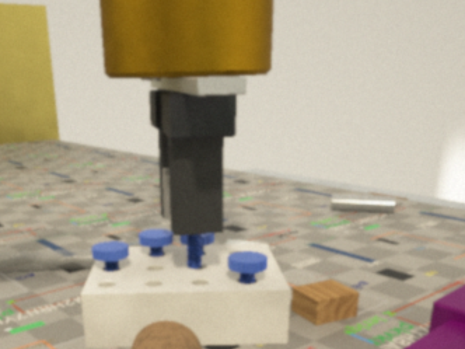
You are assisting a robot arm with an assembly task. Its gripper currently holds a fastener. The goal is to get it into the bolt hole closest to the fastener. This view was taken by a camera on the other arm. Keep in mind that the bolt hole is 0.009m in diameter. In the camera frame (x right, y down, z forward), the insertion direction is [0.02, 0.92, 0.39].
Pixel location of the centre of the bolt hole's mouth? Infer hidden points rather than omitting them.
[198, 266]
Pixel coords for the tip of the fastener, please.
[194, 266]
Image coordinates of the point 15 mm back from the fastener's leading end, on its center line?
[194, 239]
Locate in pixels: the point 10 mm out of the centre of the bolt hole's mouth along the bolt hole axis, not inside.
[198, 248]
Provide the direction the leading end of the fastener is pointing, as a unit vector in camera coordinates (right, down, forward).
[0.02, 0.92, 0.39]
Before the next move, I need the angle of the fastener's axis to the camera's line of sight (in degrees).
71°
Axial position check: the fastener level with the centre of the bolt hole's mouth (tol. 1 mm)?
Yes
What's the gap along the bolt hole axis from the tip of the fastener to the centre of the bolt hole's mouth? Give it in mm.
0.2 mm
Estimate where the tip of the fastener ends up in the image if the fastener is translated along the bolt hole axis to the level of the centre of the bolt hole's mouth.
[194, 267]
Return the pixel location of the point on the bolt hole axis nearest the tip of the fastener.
[198, 266]
